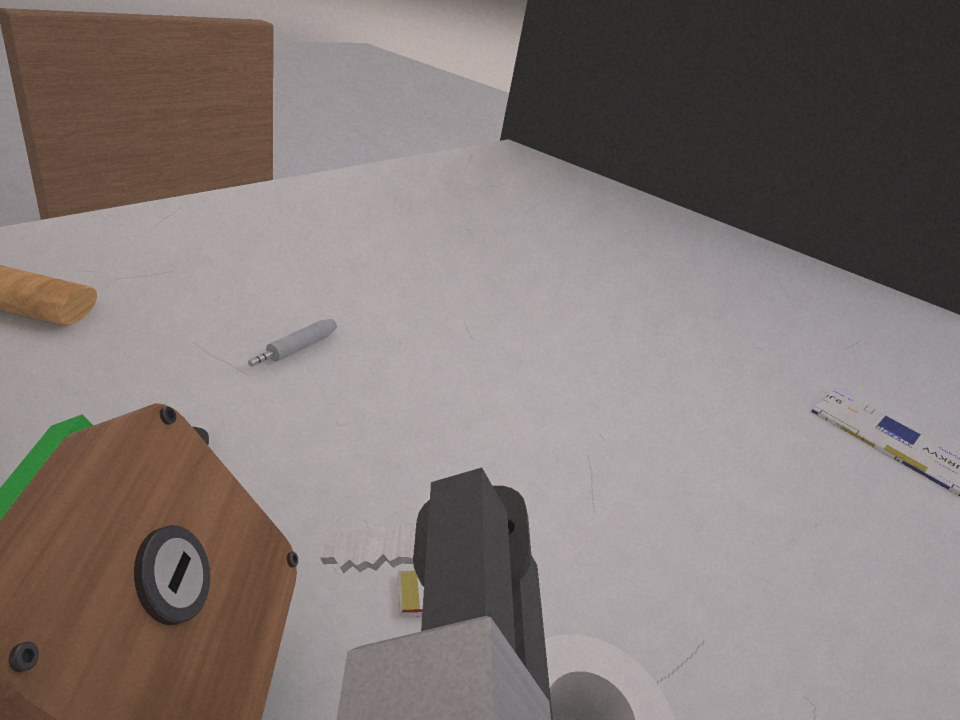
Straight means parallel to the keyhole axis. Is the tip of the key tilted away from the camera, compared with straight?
No
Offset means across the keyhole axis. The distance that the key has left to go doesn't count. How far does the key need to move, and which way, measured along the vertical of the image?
5.1 mm toward the top
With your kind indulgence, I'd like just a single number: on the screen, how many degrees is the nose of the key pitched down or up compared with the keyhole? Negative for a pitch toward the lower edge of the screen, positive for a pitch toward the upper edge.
+8.9°
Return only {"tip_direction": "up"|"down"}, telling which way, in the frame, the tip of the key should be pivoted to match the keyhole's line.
{"tip_direction": "down"}
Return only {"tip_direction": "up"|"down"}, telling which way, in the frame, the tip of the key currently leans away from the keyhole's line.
{"tip_direction": "up"}
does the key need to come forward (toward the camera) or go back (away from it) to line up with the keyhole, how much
back, 3.6 mm
